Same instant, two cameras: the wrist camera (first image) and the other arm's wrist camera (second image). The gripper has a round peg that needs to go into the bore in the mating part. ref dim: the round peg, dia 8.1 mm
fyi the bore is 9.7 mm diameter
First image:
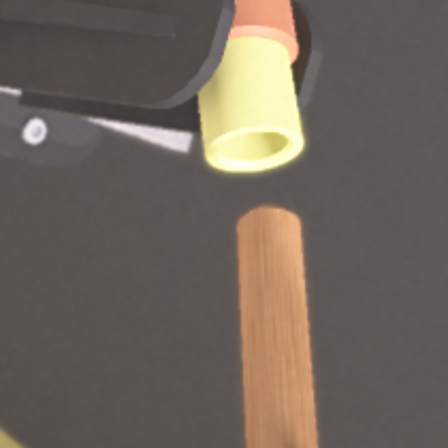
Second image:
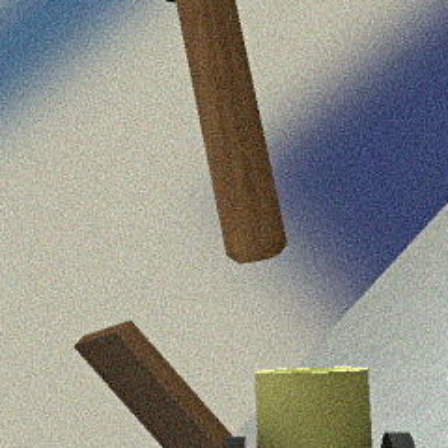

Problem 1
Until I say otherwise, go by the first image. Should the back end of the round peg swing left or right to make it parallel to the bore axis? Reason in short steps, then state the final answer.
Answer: Tip at (268, 217)
20 mm back along its center line: (276, 360)
If it were straight, that would be at (290, 368)
The difference has a component of 12.2 px left
At about 8.35 px/mm, that's 12.2 / 8.35 = 1.5 mm
Its back end leans asin(1.5 / 20) = 4° that way, so its tip points right
Answer: right

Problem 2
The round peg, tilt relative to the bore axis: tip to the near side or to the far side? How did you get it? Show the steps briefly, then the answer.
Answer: If it were straight, the round peg would be seen about 67° from end-on
It's seen about 58° from end-on
Its back end leans 67 - 58 = 9° to the near side, so its tip points to the far side
Answer: far side

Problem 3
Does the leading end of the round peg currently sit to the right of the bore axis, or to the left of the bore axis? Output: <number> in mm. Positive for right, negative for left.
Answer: 0.5

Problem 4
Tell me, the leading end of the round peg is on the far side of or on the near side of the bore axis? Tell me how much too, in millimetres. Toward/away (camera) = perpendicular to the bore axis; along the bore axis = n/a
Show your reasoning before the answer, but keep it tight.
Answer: The first image: tip at (268, 217), bore at (254, 149)
The second image: tip at (258, 258), bore at (311, 369)
Let g be the gap along the axis, d the offset away from the first image's camera, and s the offset to the right in the first image
s ≈ 0.5 mm
In the first image it looks 8.9 mm out along the axis: 0.9 g + 0.44 d = 8.9
In the second image it looks -6.2 mm across the axis (right is positive): 0.81 d + 0.59 s = -6.2
Solving: g = 13.8 mm, d = -8.0 mm
Answer: near side, 8.0 mm
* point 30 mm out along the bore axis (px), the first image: (284, 357)
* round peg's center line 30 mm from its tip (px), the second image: (214, 41)
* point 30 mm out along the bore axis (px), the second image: (301, 126)
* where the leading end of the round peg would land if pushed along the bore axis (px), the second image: (262, 369)
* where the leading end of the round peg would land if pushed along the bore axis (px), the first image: (254, 122)

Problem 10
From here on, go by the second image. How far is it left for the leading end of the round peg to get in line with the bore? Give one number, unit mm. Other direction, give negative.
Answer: -6.0

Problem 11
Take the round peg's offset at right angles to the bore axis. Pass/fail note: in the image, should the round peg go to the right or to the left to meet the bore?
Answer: To the right
